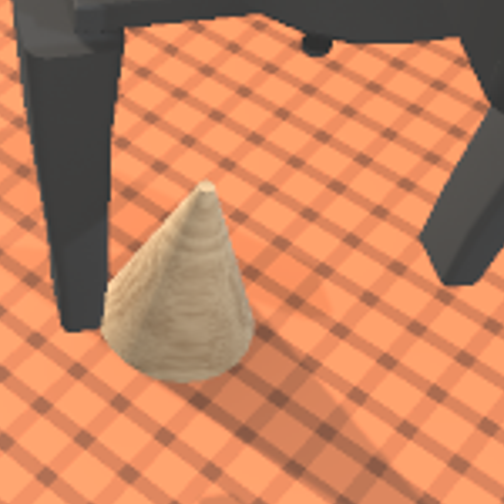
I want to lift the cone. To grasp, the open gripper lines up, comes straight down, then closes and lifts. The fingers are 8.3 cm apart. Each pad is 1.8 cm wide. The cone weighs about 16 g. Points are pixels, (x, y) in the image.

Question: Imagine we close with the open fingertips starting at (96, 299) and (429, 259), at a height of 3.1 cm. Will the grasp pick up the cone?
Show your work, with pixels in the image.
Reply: Way in: clear.
The fingers overlap it by 1.6 cm from their tips.
They meet a corner or a slope.
That's too steep for friction to hold.
Answer: No.
